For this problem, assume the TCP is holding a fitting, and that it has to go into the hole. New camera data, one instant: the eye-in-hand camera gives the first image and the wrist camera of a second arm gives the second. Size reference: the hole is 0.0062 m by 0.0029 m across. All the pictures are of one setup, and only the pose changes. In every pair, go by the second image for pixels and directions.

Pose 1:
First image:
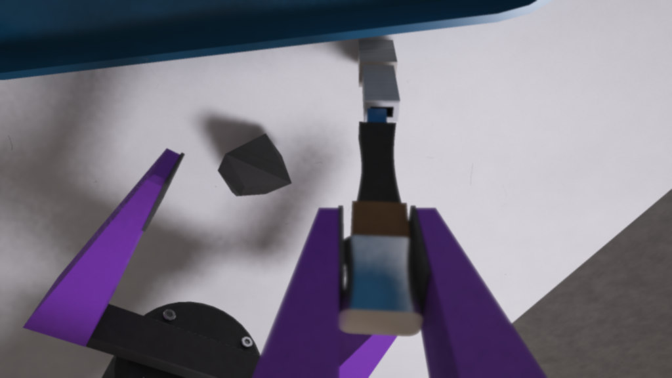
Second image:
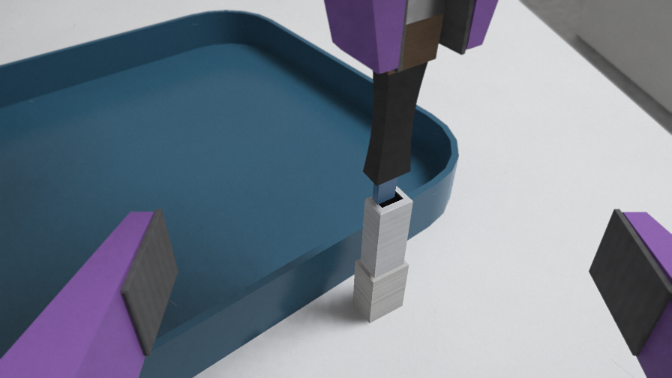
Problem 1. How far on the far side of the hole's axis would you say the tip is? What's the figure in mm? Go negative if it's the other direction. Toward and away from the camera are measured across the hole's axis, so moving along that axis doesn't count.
-1

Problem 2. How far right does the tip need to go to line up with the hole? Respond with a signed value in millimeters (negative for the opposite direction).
1

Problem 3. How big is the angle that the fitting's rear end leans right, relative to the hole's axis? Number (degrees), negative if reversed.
1

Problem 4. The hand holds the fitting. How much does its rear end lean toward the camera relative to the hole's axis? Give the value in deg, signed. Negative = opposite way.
4

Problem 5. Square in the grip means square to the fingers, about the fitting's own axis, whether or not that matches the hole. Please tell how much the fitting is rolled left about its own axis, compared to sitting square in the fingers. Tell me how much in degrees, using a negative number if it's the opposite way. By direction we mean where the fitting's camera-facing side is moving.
0
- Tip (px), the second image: [383, 198]
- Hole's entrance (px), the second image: [389, 199]
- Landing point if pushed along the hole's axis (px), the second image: [383, 200]

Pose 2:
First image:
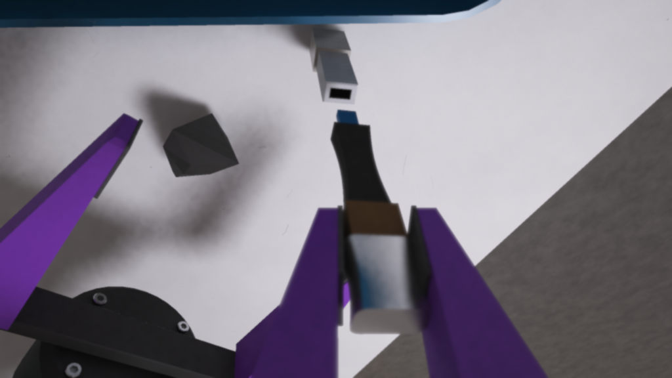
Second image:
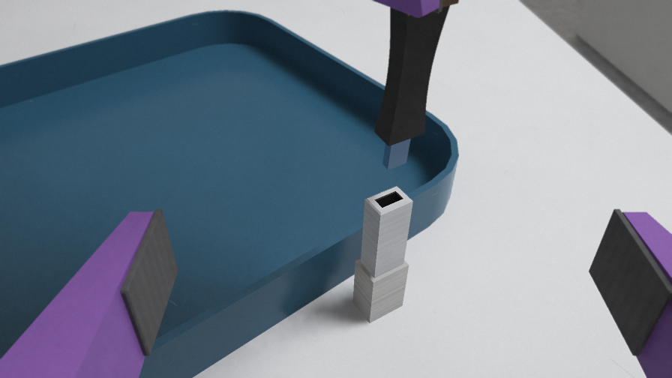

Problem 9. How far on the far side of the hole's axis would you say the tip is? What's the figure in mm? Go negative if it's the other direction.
0

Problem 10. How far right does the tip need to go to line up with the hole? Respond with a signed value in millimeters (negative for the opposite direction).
0

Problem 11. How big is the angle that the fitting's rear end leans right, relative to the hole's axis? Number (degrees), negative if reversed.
2

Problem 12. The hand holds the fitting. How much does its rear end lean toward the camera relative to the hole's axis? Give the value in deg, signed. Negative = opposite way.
3

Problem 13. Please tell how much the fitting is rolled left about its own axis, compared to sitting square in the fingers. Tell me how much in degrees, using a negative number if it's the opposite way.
11
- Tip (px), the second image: [394, 163]
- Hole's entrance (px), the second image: [389, 199]
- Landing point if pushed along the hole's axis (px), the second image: [390, 199]

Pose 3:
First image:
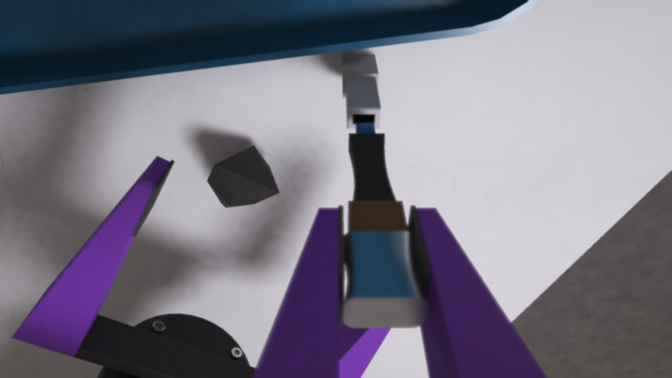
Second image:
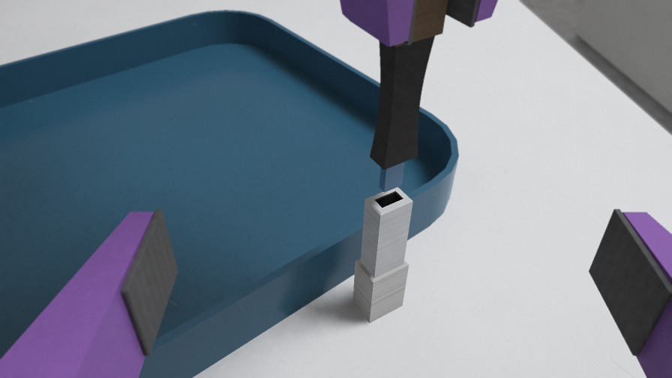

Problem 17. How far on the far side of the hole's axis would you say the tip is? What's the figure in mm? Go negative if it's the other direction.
0

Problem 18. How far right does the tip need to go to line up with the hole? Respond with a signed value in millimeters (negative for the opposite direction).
0

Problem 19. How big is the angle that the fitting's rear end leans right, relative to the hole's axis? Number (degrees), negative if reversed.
0

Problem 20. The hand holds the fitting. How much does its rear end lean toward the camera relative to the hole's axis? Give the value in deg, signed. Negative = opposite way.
0

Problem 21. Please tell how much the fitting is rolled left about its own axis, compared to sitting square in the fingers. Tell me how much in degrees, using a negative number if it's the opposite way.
0
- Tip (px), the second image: [390, 186]
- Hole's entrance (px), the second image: [389, 199]
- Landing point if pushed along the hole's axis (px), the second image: [389, 199]

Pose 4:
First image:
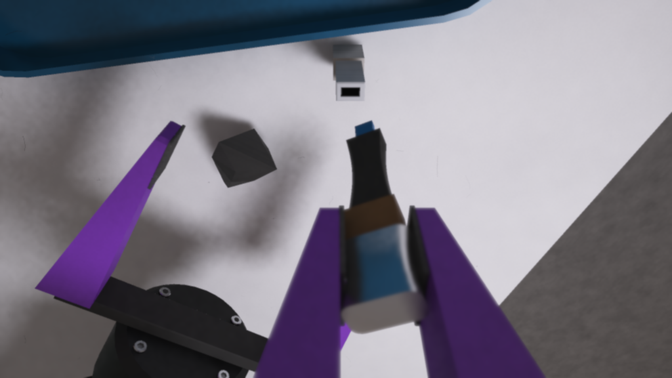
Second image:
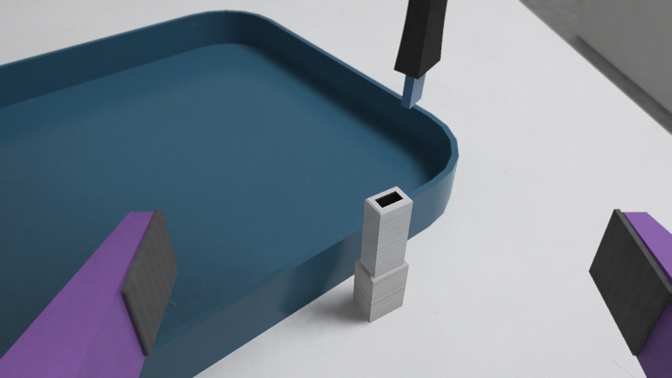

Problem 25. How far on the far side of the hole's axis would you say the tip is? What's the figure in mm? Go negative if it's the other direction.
2

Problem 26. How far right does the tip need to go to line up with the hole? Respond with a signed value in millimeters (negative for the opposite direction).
-2

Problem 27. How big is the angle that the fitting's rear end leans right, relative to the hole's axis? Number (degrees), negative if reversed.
2

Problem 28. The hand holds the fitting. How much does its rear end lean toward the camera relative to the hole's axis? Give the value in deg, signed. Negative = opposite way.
3

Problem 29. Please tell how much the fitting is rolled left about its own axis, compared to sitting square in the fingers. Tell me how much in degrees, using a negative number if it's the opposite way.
-23
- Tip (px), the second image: [411, 102]
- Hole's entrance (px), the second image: [389, 199]
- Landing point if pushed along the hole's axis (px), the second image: [399, 194]

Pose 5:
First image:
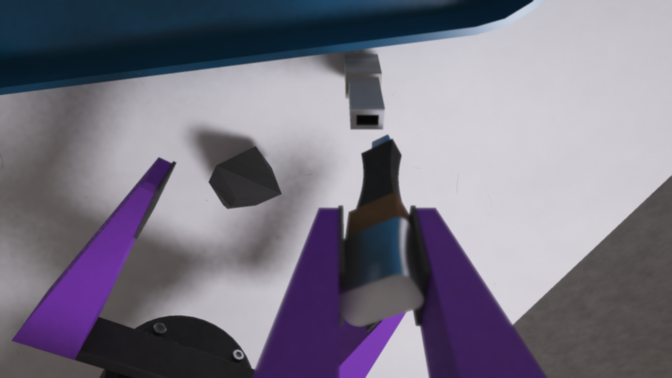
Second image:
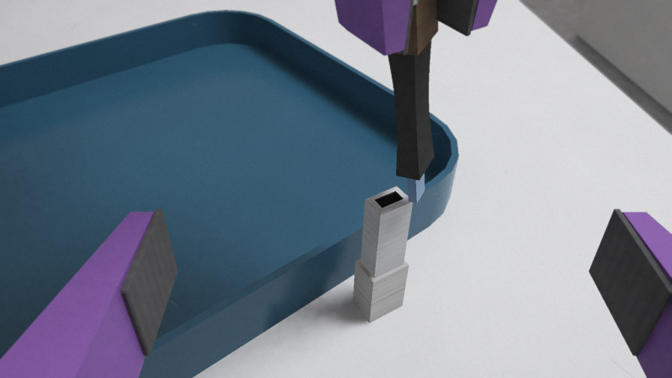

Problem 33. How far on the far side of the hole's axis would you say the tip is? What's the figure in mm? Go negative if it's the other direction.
-1

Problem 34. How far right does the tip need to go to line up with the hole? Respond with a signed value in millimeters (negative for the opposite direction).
-7

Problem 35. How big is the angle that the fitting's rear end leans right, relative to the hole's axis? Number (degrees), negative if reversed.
-9

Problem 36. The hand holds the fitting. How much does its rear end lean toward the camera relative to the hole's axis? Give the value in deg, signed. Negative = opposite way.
-1

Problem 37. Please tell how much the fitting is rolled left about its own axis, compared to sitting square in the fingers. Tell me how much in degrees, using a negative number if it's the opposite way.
-30
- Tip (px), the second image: [416, 196]
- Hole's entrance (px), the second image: [389, 199]
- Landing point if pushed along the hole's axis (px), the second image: [415, 205]

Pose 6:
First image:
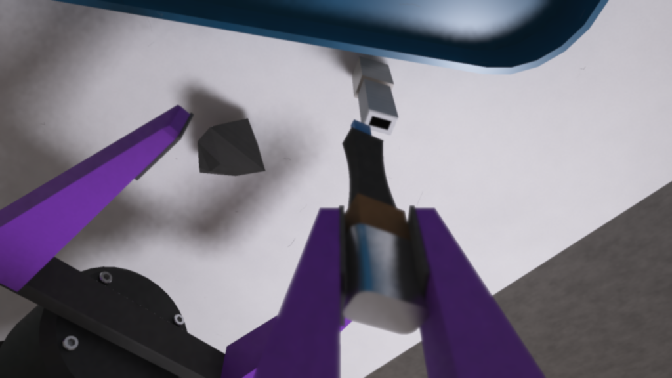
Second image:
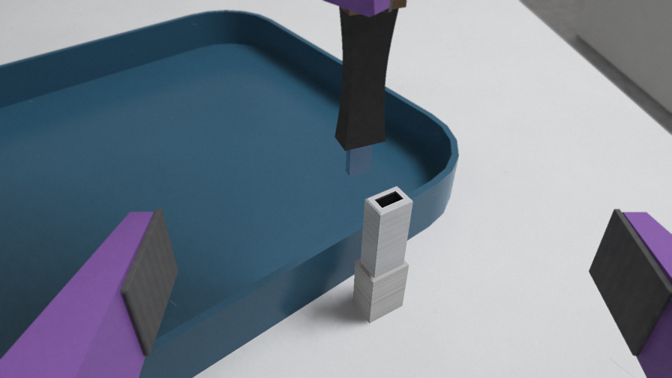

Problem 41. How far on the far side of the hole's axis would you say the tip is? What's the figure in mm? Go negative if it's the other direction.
-3

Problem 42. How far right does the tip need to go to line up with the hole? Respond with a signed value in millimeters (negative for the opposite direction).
8

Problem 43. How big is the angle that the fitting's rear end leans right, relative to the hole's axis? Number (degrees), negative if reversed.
1

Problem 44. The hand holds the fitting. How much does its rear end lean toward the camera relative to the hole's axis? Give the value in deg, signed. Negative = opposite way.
0

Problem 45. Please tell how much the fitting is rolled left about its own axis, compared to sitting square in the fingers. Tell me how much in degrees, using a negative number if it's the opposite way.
26
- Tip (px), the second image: [357, 171]
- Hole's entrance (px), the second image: [389, 199]
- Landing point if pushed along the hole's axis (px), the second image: [355, 204]
